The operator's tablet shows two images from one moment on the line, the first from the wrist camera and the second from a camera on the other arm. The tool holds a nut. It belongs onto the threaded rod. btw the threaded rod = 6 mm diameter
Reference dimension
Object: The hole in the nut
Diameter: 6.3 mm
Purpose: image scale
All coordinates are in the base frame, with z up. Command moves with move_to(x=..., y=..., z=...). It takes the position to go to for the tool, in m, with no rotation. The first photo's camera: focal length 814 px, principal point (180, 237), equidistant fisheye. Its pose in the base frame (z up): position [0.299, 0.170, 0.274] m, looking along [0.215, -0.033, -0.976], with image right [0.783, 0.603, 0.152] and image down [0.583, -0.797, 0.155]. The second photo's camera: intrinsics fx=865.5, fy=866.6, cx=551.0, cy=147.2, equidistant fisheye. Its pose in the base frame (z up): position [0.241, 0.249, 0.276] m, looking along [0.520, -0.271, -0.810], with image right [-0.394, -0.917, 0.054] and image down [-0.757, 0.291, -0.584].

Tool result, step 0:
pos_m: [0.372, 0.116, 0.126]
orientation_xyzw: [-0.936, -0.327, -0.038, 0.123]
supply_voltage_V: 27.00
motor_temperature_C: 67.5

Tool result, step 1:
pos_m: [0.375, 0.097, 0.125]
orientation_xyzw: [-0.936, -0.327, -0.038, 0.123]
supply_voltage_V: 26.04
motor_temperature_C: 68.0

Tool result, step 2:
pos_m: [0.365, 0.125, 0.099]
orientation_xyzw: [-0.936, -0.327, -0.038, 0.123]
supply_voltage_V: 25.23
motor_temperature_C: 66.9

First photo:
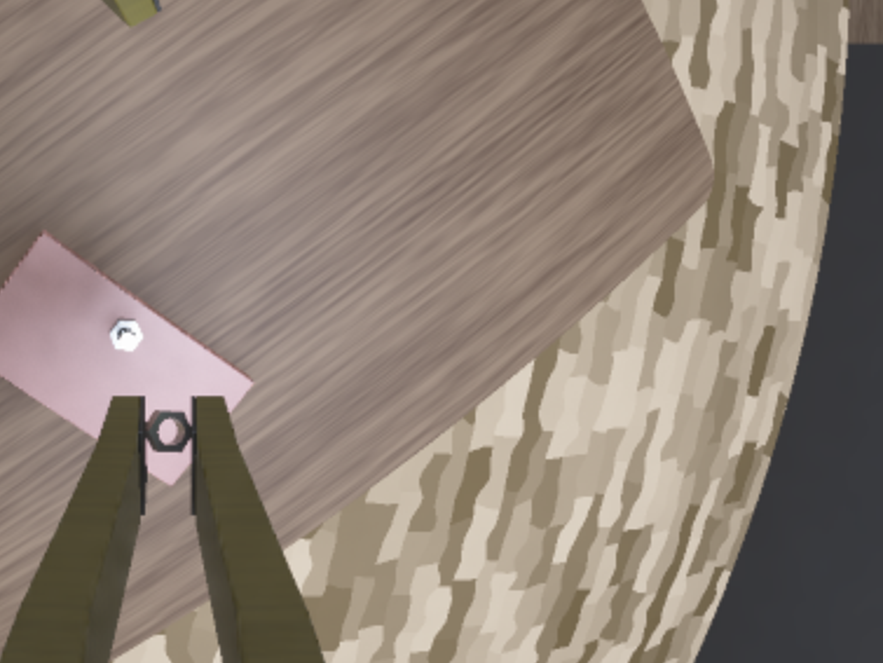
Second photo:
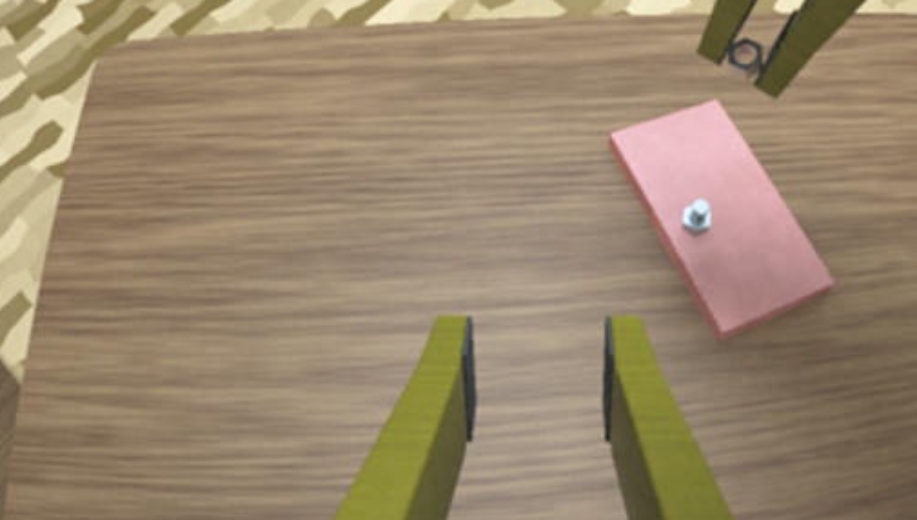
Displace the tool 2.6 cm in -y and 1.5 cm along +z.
move_to(x=0.365, y=0.099, z=0.114)

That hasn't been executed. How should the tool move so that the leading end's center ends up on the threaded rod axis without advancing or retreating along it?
move_to(x=0.364, y=0.124, z=0.099)

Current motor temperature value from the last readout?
66.9 C

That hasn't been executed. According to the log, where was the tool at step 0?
[0.372, 0.116, 0.126]
